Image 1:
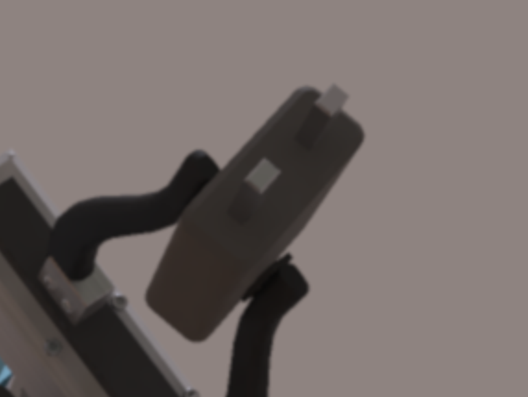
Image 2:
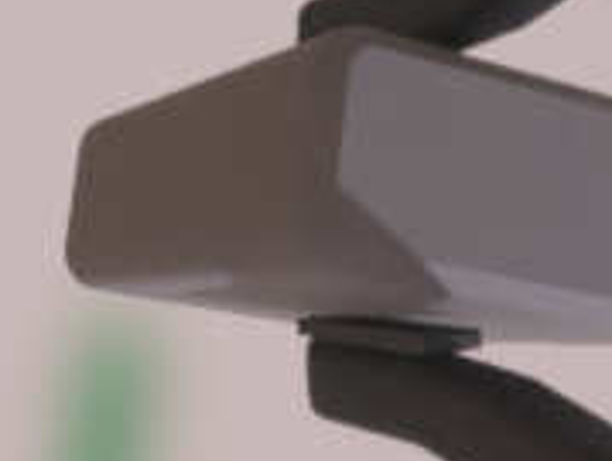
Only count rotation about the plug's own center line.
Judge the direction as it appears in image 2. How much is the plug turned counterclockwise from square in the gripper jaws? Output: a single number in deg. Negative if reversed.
-12.0
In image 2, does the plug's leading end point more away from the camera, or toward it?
Away
